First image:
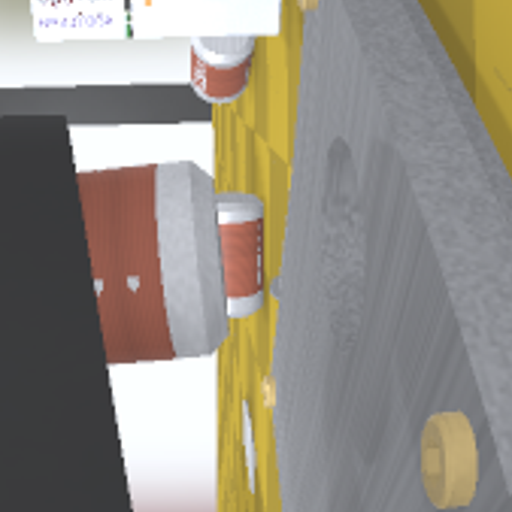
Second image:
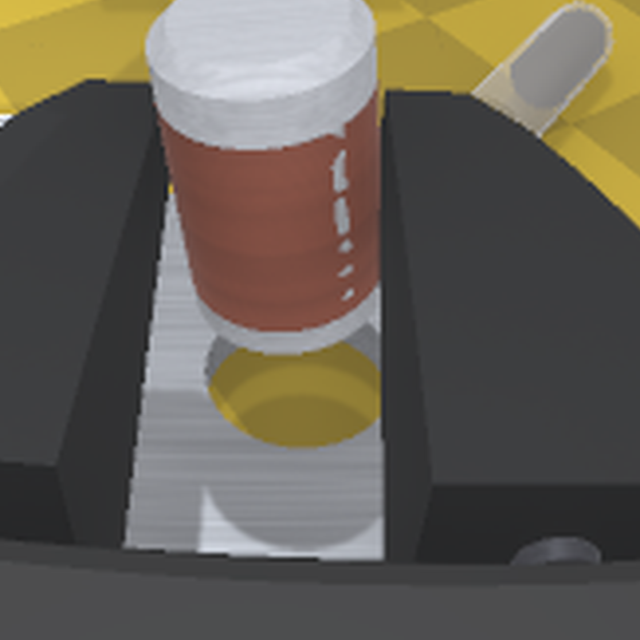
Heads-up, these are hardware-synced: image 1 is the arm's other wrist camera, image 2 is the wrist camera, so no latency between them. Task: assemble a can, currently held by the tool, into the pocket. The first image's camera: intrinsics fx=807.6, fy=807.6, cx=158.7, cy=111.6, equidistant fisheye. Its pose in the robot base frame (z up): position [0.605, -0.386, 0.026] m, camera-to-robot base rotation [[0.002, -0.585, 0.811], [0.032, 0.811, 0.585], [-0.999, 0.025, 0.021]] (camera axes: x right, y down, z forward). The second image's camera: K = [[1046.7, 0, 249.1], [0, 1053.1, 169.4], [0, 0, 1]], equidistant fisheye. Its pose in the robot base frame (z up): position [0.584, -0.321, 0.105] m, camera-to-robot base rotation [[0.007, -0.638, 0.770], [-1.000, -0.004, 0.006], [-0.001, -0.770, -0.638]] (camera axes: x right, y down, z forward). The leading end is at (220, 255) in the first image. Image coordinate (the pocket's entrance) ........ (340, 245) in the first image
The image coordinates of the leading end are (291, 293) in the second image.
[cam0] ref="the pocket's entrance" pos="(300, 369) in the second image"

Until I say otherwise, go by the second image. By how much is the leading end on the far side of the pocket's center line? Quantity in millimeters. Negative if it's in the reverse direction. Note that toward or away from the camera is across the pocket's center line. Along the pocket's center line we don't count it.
1
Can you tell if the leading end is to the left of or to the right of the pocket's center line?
left
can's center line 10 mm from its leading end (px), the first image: (125, 265)
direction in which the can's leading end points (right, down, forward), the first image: [0.99, -0.12, -0.08]
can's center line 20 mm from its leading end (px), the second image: (274, 151)
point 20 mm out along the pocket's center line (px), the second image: (307, 246)
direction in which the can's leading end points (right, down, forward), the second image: [0.11, 0.76, 0.64]
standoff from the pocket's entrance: 12 mm
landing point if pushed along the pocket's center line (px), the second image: (288, 365)
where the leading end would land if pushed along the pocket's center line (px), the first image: (337, 251)
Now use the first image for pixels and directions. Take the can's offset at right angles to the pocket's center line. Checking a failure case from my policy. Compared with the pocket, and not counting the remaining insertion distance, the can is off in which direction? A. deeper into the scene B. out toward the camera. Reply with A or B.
A
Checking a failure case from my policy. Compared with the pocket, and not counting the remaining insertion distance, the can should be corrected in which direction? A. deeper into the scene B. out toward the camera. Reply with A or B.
B
